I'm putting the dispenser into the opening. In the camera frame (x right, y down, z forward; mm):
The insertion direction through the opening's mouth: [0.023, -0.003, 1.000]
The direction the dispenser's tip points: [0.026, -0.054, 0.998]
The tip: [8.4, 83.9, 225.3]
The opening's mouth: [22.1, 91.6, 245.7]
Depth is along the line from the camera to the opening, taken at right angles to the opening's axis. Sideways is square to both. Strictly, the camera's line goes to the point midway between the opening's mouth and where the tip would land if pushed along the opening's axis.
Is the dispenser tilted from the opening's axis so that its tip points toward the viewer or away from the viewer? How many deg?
toward, 3 degrees
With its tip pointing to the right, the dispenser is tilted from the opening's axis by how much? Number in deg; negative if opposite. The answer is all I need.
+1
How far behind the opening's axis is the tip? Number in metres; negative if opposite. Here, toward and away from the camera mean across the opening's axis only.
-0.009
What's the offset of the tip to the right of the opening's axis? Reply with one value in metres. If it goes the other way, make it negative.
-0.012
